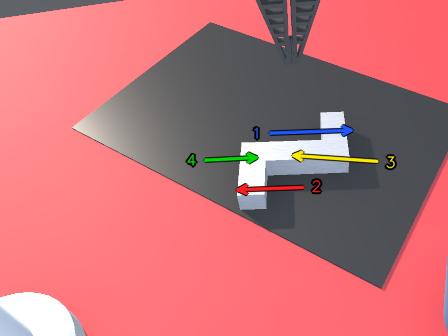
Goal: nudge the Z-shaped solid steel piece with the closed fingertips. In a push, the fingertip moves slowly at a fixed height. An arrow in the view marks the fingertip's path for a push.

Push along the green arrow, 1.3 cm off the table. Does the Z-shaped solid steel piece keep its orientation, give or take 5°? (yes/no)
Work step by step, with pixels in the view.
The push goes from [205, 160] to [256, 157].
In the view, it goes mostly right.
The center of mass is at [295, 157].
The push's line passes through the center of mass.
Pushing right, through the center of mass, slides it with almost no turn.
Answer: yes
